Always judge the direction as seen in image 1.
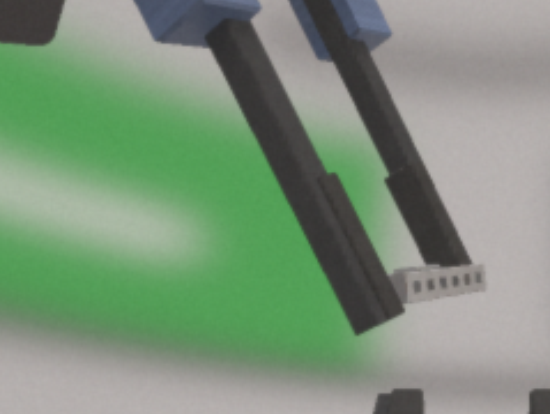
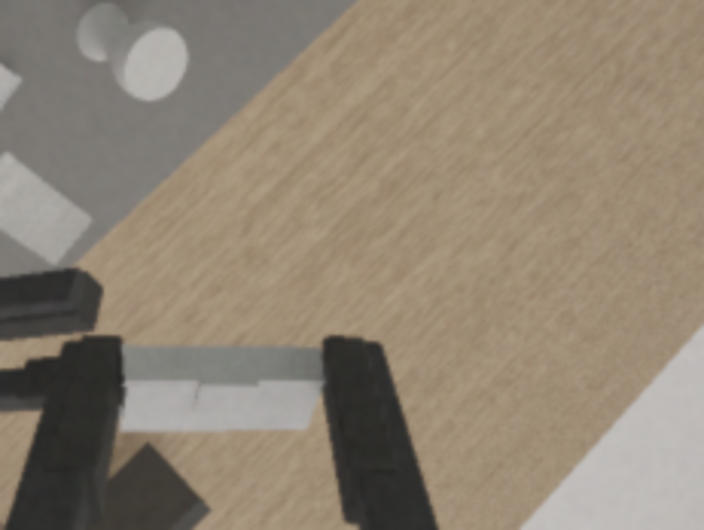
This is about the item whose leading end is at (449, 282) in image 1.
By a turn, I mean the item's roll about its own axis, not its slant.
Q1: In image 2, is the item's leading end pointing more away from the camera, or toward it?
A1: away

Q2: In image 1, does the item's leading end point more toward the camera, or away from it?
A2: toward

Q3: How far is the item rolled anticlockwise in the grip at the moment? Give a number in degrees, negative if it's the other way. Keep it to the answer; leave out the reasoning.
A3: -8

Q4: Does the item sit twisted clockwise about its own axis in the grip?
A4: yes
